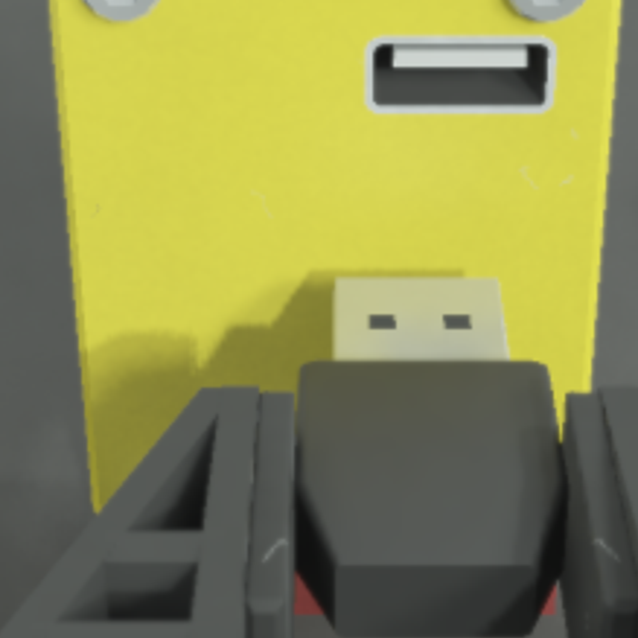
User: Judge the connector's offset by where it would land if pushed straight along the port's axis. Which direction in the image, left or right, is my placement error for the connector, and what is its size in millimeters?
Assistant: Left, 5 mm

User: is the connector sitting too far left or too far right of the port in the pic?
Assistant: too far left

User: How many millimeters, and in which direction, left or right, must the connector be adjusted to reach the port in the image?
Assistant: 5 mm, right

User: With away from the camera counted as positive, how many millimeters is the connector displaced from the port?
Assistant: 15 mm
